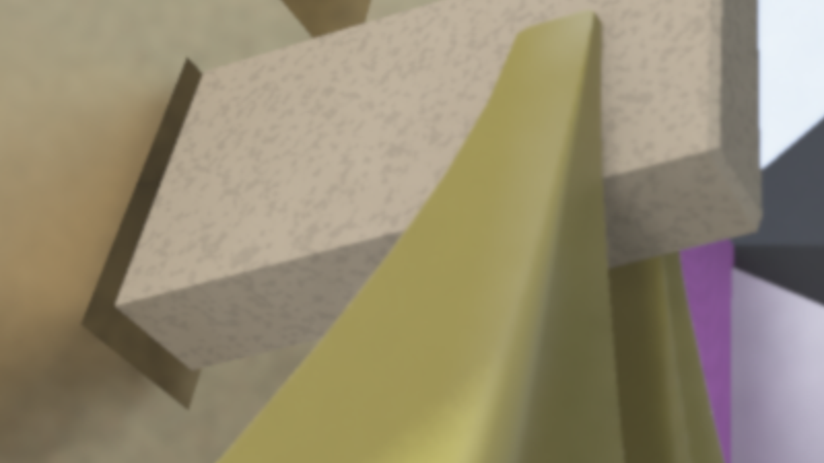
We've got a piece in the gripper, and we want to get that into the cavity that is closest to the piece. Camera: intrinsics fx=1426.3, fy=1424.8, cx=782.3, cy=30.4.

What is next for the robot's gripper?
It's lined up and straight, so push it straight in.
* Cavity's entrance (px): (187, 224)
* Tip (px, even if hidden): (191, 215)
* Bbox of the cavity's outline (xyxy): [80, 56, 271, 411]
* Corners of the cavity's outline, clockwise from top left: (186, 56), (271, 146), (188, 411), (80, 324)
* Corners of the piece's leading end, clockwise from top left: (200, 83), (254, 141), (182, 360), (115, 305)
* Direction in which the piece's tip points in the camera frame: [-0.94, 0.26, 0.22]
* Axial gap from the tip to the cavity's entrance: 1.4 mm
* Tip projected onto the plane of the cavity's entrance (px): (181, 218)
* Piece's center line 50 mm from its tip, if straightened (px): (587, 106)
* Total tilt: 0°
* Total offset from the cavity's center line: 1.2 mm
